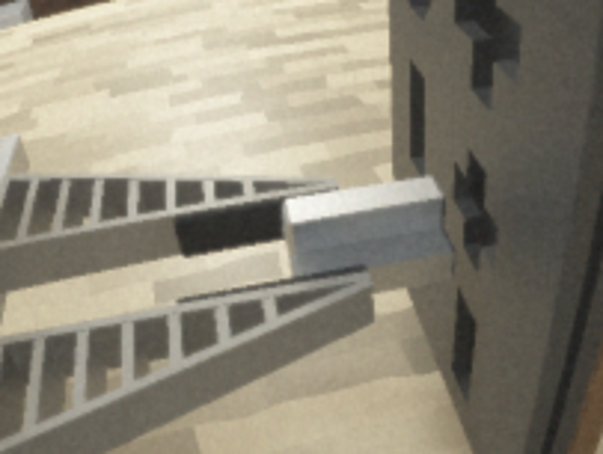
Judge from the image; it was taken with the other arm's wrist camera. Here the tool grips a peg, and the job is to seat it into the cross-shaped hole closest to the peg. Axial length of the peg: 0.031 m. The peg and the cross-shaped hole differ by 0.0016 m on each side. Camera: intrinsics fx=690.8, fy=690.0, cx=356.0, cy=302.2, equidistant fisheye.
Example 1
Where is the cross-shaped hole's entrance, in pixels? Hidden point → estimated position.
[473, 212]

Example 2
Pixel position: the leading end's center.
[440, 229]

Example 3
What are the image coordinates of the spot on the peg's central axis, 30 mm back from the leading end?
[296, 255]

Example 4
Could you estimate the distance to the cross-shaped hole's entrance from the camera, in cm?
14.3 cm

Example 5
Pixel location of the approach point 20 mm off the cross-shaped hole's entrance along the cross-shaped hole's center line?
[379, 228]

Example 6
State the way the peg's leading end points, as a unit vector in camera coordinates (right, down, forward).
[0.98, -0.18, 0.12]

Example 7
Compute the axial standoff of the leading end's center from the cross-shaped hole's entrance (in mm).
7.3 mm

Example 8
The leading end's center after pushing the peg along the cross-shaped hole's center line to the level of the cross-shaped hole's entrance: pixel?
[473, 224]

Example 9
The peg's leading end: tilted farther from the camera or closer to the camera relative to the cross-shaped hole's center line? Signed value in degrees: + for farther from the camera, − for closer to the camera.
0

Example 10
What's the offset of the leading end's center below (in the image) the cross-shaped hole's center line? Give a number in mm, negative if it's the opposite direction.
2.3
